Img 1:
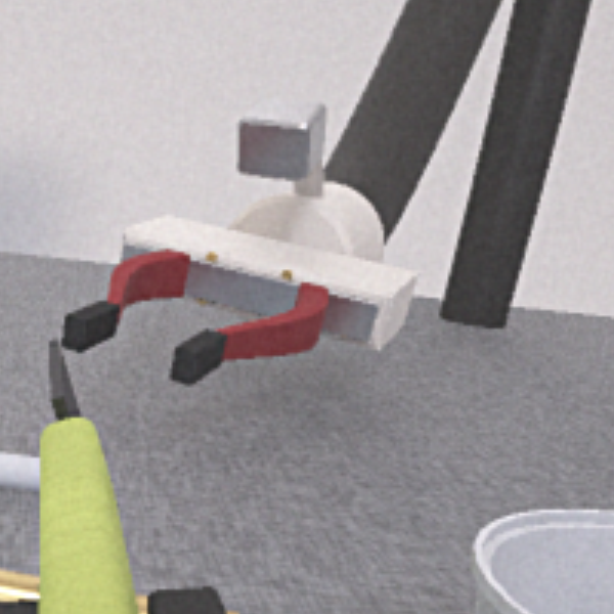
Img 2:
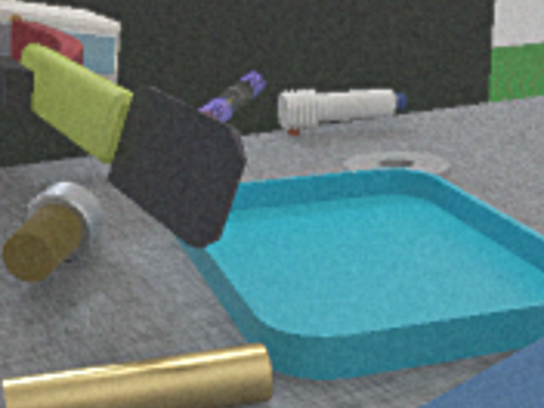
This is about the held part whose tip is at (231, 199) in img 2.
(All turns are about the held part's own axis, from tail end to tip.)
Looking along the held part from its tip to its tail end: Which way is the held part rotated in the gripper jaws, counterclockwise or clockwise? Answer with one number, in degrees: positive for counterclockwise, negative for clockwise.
-12
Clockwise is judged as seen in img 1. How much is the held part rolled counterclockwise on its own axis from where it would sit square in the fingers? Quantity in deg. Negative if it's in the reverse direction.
12
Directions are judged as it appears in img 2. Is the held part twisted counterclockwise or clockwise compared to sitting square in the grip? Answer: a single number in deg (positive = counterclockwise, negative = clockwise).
-12
